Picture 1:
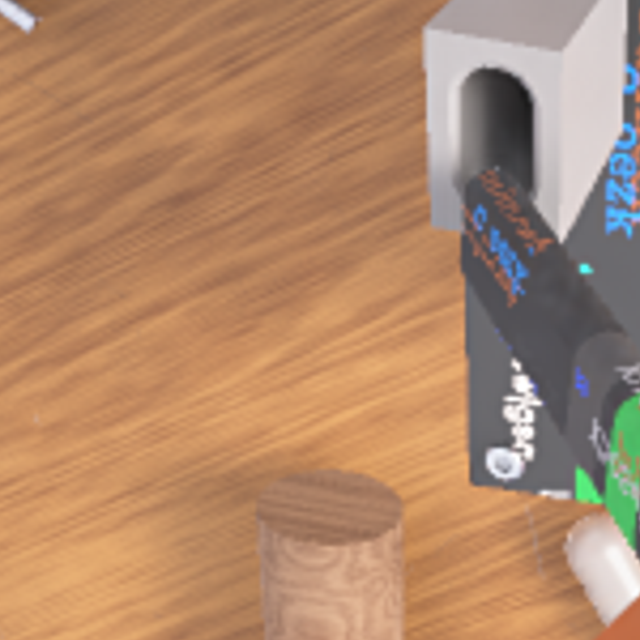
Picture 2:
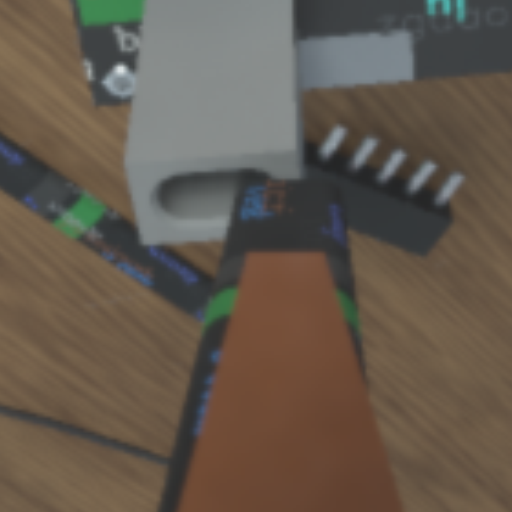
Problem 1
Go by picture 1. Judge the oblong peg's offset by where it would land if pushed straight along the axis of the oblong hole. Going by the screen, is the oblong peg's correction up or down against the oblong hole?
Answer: The correction is up on the screen.
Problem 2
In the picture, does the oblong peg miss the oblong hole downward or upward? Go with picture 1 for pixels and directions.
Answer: It misses downward in the picture.
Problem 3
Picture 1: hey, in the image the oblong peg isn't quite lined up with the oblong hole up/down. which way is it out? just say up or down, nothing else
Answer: down
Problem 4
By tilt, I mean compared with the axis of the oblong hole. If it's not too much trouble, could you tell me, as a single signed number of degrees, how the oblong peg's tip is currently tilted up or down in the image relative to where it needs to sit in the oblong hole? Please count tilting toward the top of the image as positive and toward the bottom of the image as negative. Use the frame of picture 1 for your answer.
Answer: +6.1°
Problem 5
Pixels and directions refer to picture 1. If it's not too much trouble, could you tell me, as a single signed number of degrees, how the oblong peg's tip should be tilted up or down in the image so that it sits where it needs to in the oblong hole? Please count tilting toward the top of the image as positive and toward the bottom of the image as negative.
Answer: -6.1°
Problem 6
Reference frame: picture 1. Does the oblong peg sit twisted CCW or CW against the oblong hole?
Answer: It sits twisted 4.8° CW.
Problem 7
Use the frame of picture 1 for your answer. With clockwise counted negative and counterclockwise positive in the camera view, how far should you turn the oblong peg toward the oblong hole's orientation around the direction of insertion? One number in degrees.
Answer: +4.8°
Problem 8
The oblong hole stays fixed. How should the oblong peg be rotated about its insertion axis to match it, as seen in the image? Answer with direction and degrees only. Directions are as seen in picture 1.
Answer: counterclockwise 4.8 degrees
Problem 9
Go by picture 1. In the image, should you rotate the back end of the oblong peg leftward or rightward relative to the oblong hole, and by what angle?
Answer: Leftward, 29.2°
